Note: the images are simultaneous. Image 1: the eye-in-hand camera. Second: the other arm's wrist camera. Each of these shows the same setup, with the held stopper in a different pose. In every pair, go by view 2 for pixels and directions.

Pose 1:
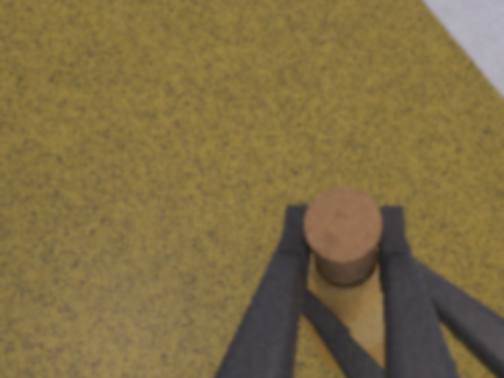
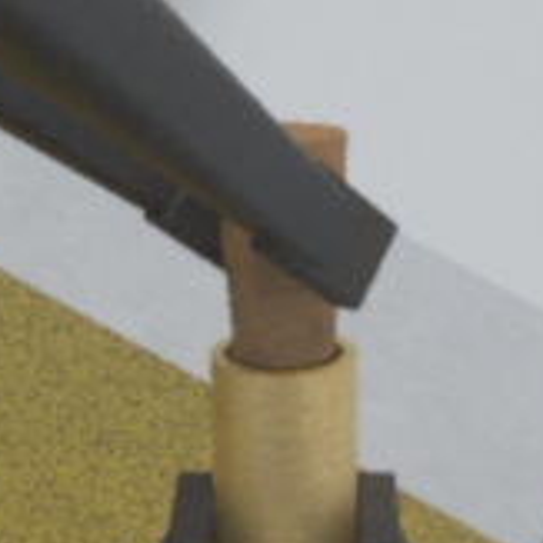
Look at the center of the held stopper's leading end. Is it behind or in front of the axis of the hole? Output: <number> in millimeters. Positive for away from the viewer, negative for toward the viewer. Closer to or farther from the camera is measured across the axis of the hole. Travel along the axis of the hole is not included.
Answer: 0

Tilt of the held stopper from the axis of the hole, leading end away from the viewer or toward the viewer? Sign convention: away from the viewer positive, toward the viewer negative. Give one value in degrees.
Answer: 0

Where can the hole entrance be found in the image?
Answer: (284, 351)

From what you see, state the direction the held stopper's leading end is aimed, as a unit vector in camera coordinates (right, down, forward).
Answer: [0.00, 0.94, 0.34]

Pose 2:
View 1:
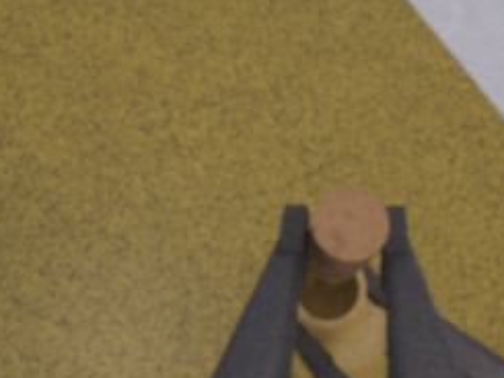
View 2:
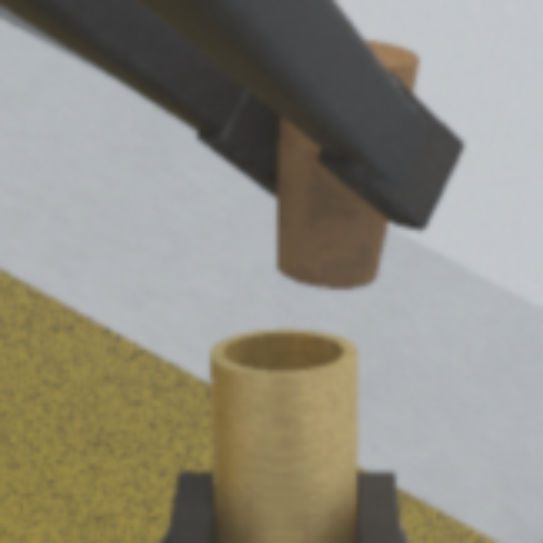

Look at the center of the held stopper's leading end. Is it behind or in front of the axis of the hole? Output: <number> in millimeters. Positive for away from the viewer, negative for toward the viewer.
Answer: 2

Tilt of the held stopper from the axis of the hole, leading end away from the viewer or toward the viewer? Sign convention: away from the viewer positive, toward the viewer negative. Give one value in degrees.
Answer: 6

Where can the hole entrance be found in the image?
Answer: (284, 351)

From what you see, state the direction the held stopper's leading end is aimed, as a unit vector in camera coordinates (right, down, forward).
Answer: [-0.11, 0.89, 0.44]

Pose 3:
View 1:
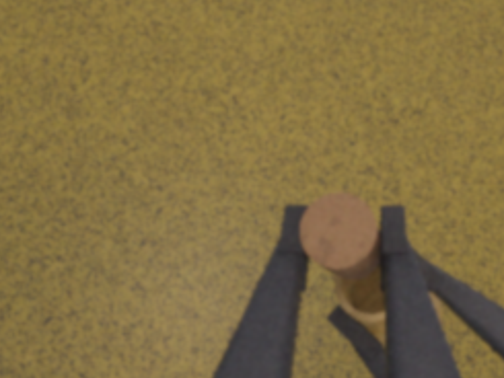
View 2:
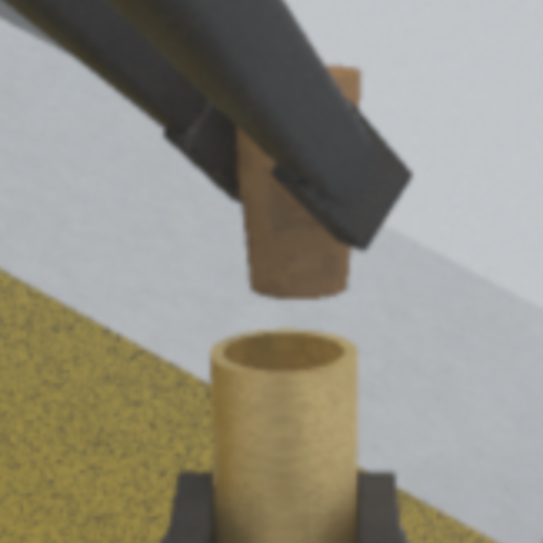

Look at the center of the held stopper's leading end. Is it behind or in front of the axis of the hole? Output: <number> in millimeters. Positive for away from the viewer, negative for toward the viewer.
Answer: 7

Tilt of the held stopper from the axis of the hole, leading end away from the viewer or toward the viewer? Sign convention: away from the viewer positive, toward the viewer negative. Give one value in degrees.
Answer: 0

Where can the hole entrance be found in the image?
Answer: (284, 351)

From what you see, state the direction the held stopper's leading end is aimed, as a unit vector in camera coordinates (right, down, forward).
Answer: [0.00, 0.94, 0.34]
